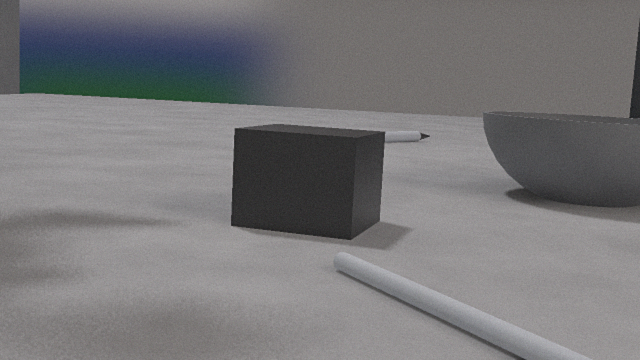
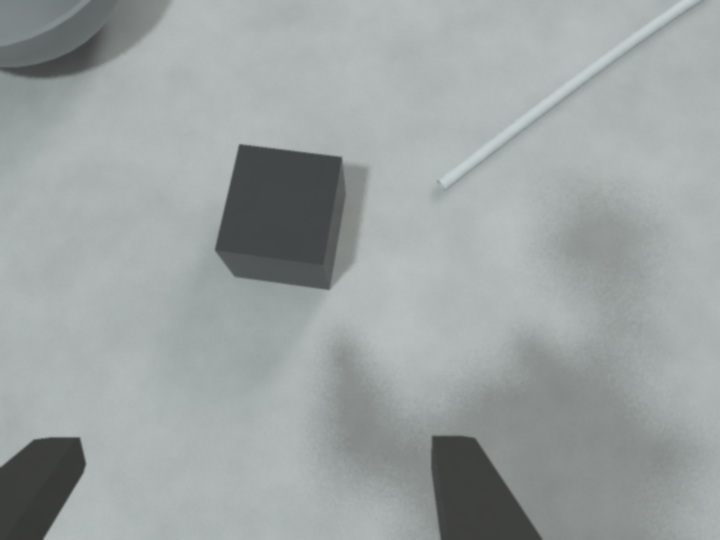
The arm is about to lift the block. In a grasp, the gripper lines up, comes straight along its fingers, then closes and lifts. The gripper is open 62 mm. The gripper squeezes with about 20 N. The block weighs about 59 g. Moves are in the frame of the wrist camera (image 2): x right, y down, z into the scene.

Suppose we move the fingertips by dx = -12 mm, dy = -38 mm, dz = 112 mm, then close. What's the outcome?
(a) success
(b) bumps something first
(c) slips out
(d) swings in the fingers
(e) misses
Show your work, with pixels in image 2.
Open fingertips: [190, 254] and [362, 252]
Their height above the table: 43 mm
Way in: clear.
Between the pads: nothing. They close 7 mm short of it.
Answer: e

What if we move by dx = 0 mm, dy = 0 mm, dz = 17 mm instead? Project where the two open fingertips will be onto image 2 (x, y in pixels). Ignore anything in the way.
[119, 426] and [421, 425]

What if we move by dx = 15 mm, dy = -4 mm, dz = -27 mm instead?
[104, 479] and [567, 478]

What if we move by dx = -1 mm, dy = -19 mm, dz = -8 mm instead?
[56, 352] and [432, 350]

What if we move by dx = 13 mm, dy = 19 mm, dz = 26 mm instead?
[196, 503] and [478, 502]
